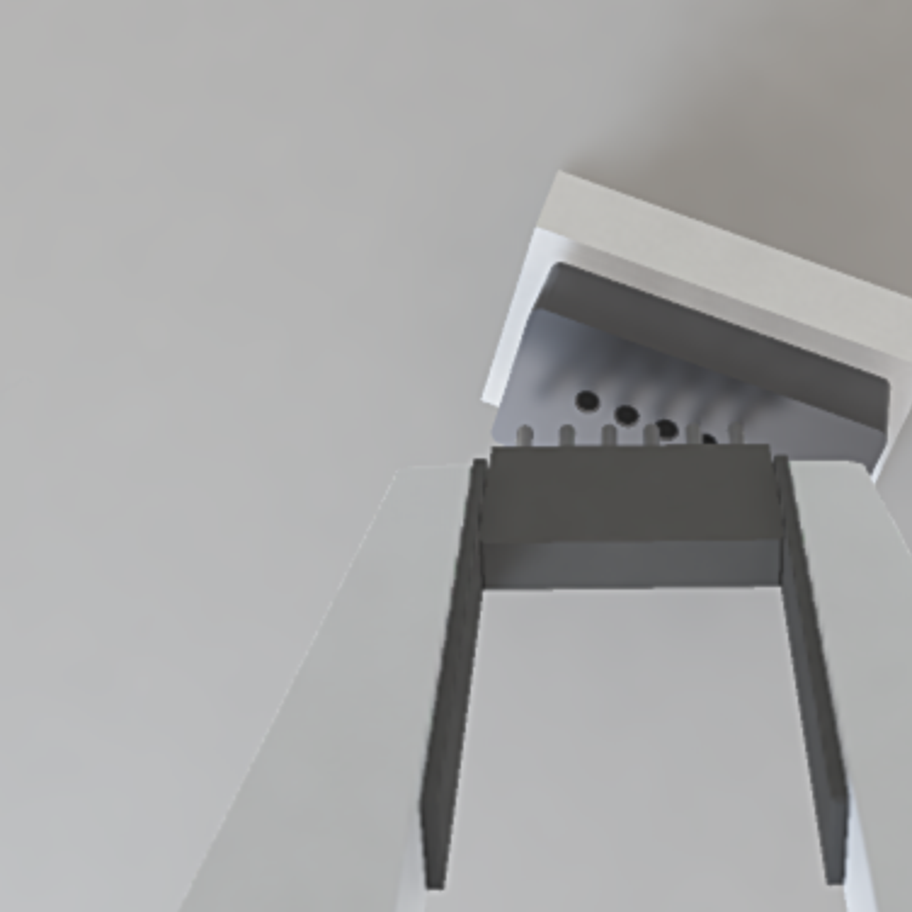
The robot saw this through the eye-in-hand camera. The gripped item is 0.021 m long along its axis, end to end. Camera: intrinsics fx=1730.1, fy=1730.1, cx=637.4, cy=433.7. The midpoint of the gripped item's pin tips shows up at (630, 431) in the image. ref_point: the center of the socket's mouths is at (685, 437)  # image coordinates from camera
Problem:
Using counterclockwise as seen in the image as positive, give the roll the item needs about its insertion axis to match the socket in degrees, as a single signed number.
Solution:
-18
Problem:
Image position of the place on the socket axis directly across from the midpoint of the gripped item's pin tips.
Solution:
(682, 447)
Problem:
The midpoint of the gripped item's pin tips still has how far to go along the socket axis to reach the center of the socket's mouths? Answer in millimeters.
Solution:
1.7 mm
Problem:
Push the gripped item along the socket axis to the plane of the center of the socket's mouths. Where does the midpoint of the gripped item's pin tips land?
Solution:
(633, 420)
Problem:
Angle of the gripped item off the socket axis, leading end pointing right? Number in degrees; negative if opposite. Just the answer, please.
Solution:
-8
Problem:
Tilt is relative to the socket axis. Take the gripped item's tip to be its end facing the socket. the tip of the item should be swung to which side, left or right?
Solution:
right
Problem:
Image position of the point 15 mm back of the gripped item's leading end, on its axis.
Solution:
(631, 521)
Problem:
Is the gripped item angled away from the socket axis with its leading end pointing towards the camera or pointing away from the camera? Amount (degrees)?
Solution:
6 degrees away
